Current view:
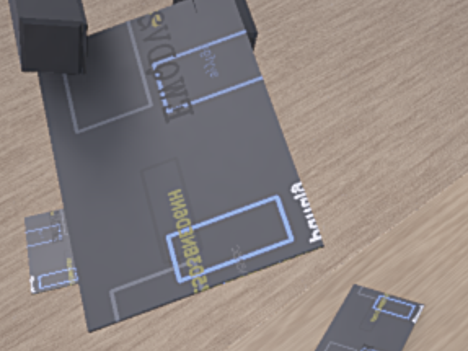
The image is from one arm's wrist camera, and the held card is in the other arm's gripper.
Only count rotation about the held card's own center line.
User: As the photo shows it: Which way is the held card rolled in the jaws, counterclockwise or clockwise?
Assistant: counterclockwise

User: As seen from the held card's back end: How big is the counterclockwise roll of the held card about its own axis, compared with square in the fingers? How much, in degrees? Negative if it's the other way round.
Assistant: -28
